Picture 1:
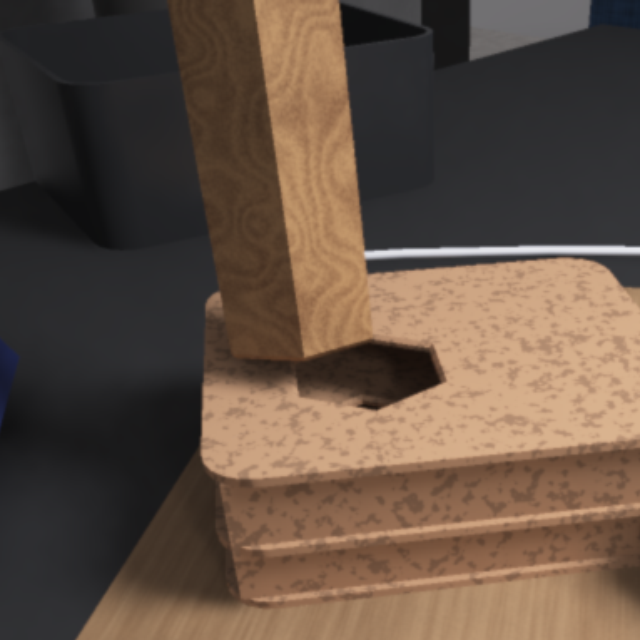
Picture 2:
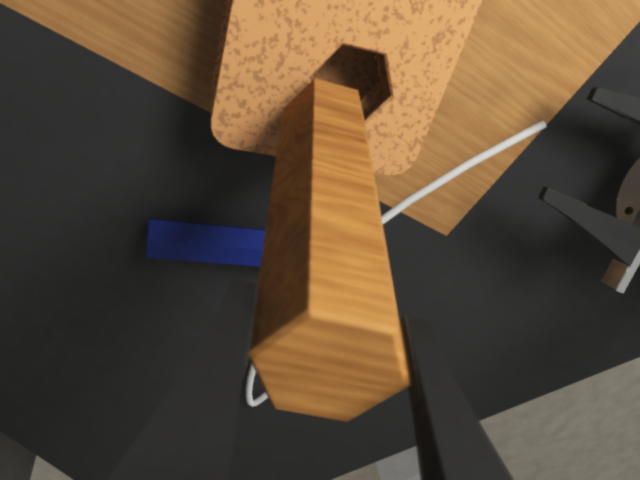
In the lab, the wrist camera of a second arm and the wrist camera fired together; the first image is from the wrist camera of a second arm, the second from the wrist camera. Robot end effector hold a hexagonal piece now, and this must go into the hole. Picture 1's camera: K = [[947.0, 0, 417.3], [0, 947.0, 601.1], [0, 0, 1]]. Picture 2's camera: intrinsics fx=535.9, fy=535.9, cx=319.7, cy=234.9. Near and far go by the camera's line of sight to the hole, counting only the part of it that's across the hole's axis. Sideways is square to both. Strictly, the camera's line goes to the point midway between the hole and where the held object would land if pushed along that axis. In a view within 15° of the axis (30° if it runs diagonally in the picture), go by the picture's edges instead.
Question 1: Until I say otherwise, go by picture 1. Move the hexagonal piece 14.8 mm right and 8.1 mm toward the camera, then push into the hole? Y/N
No. Tilt the hexagonal piece's back end 2 deg right and 10 deg toward the camera, pivoting on its tip. Then make that move, and guide it straight in.
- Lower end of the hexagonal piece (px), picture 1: [301, 340]
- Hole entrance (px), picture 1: [366, 368]
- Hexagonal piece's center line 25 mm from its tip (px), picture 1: [286, 230]
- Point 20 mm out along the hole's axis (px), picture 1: [361, 286]
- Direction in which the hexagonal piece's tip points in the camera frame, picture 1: [0.08, 0.86, 0.51]
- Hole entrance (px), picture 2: [351, 88]
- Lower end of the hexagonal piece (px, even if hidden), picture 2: [325, 118]
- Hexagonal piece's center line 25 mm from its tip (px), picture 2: [325, 143]
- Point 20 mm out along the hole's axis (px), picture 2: [363, 105]
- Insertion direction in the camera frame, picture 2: [-0.18, -0.58, 0.79]
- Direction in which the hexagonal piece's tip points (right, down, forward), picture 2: [0.00, -0.57, 0.82]
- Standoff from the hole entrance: 4.3 mm
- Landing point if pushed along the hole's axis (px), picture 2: [323, 114]
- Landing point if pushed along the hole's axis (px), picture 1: [303, 356]

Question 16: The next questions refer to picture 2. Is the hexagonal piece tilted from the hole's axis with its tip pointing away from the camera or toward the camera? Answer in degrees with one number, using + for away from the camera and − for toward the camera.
6

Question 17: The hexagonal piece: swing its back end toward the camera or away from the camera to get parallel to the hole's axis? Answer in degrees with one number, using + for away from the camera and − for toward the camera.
6

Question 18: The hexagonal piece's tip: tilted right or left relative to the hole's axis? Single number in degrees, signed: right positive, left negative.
9

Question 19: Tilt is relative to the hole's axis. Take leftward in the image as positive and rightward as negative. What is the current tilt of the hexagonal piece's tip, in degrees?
-9°

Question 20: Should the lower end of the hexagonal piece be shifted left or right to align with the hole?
Right

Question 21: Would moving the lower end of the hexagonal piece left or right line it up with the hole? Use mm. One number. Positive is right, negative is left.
16.3
